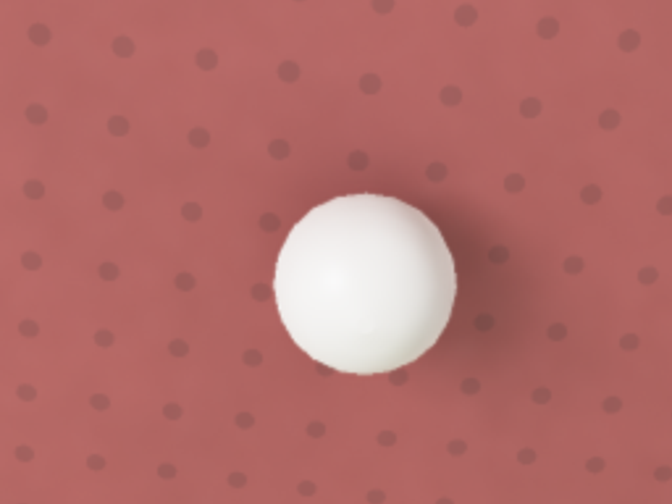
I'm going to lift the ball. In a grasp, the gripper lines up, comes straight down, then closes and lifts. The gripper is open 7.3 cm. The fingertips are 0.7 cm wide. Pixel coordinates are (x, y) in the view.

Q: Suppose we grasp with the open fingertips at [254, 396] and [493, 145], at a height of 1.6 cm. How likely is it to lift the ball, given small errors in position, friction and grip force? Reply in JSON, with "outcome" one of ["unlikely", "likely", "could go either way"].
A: {"outcome": "likely"}
